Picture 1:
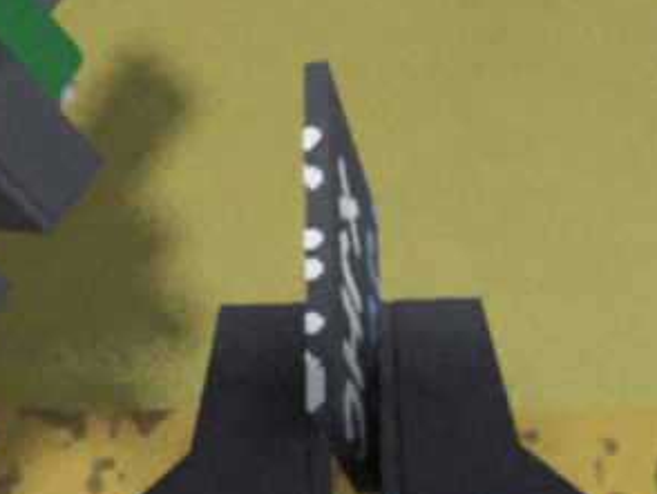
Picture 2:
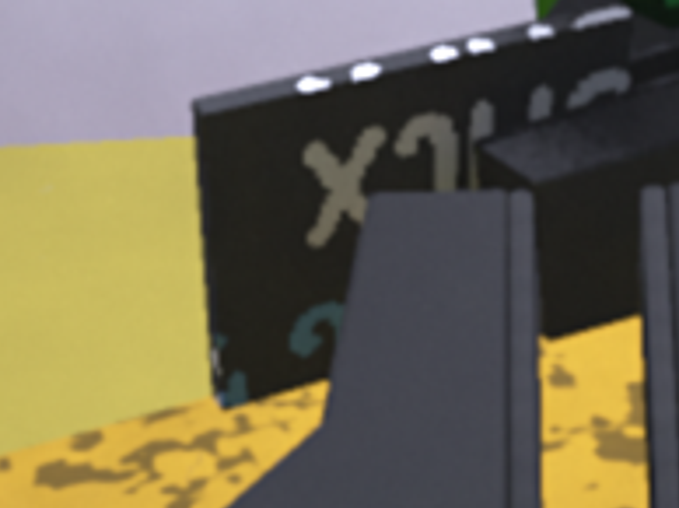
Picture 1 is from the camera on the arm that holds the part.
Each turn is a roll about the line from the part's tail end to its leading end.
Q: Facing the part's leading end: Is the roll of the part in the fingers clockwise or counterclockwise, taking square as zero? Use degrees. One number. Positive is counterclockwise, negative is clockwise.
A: -10
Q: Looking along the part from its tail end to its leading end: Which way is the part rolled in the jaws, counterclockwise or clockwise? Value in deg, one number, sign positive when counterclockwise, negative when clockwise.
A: 10
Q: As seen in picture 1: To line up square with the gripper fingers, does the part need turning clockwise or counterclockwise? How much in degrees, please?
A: Clockwise, 10°
